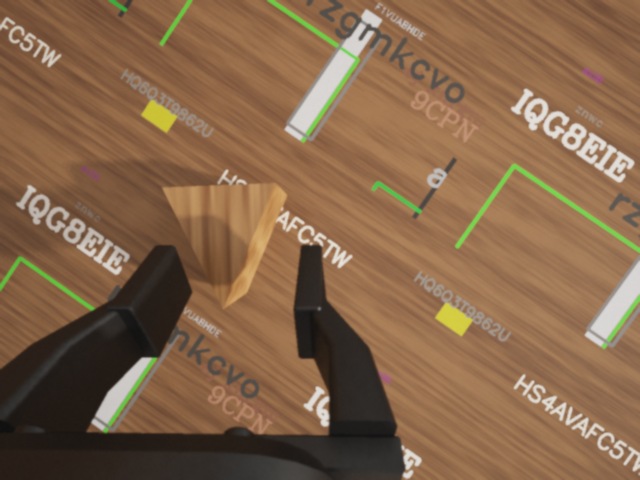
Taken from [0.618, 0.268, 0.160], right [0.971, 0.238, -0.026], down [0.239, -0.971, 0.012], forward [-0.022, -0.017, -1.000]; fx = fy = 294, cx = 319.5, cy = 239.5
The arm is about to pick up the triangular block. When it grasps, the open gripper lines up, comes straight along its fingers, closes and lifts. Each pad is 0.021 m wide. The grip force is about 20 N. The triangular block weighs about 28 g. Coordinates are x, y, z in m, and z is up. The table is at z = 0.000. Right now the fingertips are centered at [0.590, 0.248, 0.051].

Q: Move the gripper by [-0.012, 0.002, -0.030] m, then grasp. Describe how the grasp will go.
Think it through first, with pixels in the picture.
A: Open fingertips: [191, 253] and [283, 252]
Their height above the table: 0.022 m
Way in: clear.
The fingers overlap it by 0.025 m from their tips.
Width at the pads: 0.028 m
Once gripped, the pads press on it about 25° from head-on.
Weight: about 28 g
Center of mass: [233, 227]
The pads can hold that.
Answer: It's held firmly, and lifts cleanly.
